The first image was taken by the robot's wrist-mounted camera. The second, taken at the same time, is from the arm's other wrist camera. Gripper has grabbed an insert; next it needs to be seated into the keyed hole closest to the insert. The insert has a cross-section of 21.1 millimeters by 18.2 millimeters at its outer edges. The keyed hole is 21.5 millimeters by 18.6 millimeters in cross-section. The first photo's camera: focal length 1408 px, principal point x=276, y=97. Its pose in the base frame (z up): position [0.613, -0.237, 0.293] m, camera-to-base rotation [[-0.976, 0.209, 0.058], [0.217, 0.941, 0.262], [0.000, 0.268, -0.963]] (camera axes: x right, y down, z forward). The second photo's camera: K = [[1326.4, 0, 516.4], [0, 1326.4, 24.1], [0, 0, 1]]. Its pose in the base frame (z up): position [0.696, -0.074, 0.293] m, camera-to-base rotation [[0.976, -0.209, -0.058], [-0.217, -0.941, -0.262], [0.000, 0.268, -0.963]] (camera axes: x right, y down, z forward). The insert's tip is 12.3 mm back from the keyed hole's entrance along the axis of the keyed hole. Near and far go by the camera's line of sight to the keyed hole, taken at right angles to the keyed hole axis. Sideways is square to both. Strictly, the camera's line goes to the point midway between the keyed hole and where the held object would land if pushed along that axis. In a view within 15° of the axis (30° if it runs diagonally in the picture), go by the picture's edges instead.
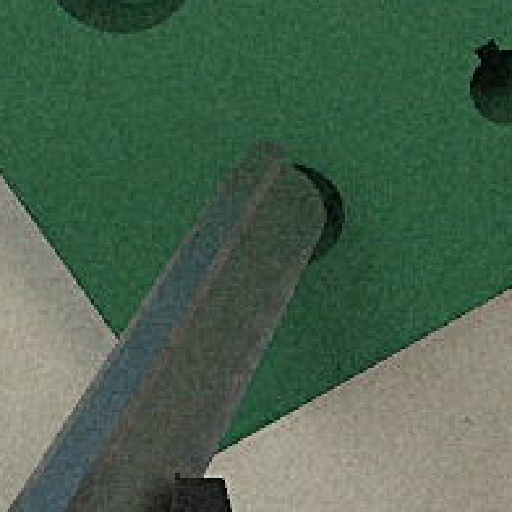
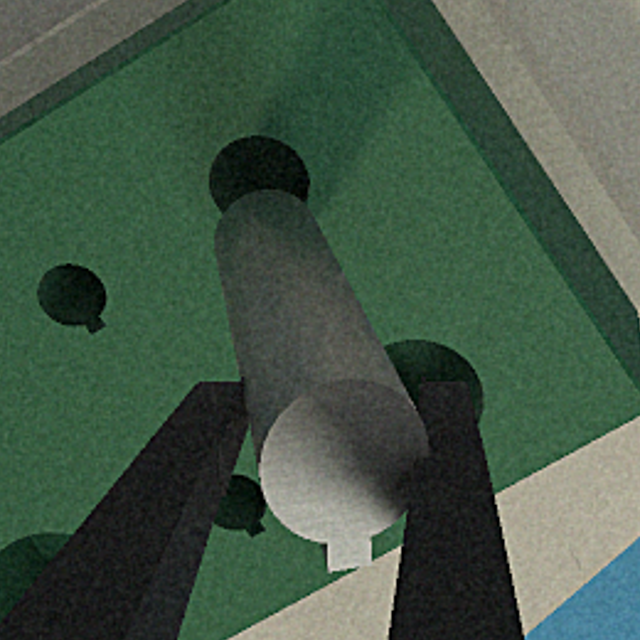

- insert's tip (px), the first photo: x=270, y=209
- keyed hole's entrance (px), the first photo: x=290, y=216
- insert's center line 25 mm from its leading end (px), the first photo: x=223, y=292
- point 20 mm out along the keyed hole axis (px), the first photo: x=291, y=260
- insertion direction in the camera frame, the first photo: [0.00, -0.27, 0.96]
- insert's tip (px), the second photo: x=267, y=240
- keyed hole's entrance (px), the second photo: x=259, y=183
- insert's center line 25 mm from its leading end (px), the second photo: x=281, y=280
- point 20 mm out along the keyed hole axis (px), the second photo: x=237, y=228
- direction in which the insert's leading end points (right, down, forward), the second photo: [-0.27, -0.09, 0.96]
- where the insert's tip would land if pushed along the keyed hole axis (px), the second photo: x=279, y=212
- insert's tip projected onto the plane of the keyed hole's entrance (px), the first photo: x=270, y=184
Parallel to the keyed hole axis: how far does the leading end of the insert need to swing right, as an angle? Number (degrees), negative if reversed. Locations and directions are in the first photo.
-16
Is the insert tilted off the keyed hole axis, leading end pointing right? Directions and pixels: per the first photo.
yes
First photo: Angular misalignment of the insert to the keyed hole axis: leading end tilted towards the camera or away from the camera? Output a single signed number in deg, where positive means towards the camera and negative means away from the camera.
10
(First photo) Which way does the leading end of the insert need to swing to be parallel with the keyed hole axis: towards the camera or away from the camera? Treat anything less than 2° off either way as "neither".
away
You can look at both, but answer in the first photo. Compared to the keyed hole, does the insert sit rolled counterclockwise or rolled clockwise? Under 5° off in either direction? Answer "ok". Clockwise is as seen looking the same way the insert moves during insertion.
clockwise
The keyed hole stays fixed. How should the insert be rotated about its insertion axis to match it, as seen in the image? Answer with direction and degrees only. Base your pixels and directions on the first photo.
counterclockwise 32 degrees
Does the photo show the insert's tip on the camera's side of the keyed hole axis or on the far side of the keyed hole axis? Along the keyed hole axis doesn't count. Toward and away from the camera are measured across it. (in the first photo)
camera's side
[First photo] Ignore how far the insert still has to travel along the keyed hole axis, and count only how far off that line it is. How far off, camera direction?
6 mm too close to the camera.
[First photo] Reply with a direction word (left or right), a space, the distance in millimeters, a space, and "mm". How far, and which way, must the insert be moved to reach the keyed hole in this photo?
right 3 mm
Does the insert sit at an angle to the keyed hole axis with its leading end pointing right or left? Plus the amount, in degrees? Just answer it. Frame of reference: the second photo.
10° left
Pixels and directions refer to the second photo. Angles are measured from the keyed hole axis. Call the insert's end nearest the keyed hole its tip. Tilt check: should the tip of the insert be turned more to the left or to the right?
right
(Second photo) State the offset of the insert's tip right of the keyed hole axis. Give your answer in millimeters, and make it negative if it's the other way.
5
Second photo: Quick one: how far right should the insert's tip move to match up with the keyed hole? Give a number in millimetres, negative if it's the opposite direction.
-5
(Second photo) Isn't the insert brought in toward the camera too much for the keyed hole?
No
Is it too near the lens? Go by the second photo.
No
